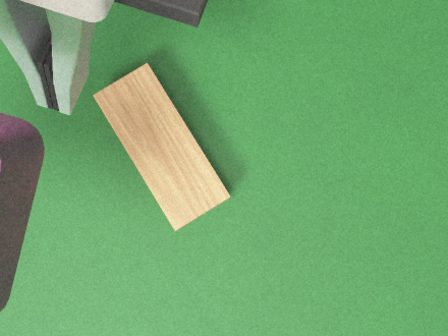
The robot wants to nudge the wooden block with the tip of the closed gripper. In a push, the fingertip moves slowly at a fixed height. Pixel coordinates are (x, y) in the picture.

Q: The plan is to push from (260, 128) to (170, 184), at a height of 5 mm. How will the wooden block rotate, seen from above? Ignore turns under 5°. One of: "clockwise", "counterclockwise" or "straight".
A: clockwise
